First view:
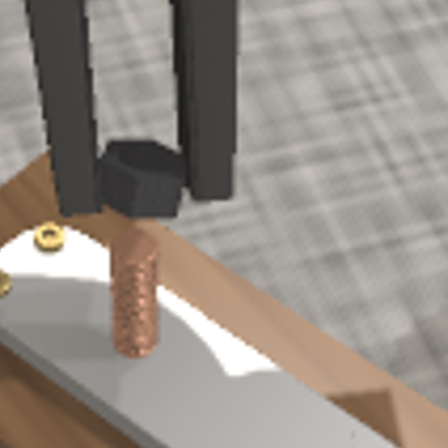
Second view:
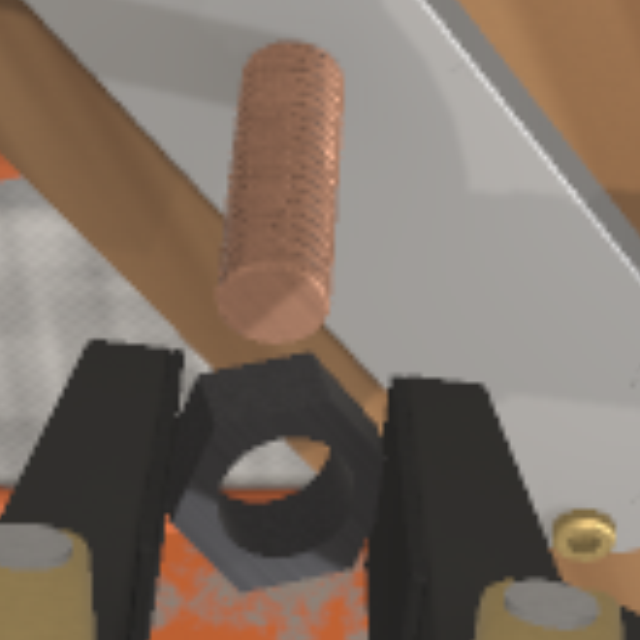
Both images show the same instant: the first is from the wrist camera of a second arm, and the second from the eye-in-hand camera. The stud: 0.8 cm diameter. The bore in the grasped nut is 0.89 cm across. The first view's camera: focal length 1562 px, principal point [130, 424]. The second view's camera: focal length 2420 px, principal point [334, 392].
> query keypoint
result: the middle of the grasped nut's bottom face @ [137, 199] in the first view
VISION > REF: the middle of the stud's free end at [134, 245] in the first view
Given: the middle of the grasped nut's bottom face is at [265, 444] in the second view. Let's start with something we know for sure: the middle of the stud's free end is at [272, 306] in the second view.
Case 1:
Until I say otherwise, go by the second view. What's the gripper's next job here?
Swing the grasped nut's back end 14° left and 18° farther from the camera, pivoting on its leading end. Shift the grasped nut 1 mm closer to the camera. Then guide it straight on.
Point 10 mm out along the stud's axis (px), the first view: [134, 200]
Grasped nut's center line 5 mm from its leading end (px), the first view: [143, 169]
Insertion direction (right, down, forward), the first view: [0.01, 0.58, 0.82]
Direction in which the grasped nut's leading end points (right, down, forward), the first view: [-0.18, 0.81, 0.56]
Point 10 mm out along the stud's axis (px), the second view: [263, 413]
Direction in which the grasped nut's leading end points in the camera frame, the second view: [-0.22, -0.49, 0.84]
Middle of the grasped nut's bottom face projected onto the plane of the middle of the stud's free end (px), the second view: [276, 319]
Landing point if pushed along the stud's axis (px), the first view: [138, 250]
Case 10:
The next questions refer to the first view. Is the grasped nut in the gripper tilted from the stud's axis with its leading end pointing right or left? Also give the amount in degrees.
11° left
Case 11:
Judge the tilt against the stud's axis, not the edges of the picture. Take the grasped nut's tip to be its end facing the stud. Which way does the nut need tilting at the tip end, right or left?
Right
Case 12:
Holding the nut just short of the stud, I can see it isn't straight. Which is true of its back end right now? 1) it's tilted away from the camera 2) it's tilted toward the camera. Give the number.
1
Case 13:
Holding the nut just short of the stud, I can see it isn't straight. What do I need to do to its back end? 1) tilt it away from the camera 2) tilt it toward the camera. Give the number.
2
